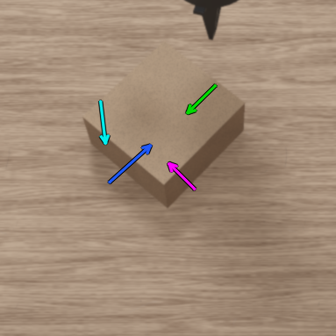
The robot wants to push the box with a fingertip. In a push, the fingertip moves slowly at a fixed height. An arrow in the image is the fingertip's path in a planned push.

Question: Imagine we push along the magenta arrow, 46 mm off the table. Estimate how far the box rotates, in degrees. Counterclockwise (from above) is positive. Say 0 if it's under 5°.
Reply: -8
